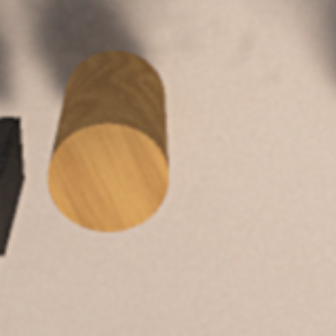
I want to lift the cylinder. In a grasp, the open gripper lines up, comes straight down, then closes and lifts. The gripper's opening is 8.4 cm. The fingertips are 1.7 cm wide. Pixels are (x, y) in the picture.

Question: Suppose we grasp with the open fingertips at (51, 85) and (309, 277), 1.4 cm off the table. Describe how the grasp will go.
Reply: It's held firmly, and lifts cleanly.
